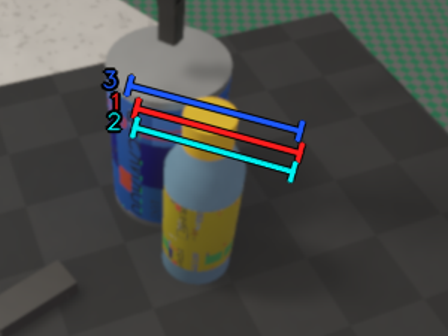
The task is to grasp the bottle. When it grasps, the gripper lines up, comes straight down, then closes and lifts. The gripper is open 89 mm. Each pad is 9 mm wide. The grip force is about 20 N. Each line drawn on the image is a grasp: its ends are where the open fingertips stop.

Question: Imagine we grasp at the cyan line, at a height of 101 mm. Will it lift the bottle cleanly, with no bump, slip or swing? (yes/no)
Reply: yes
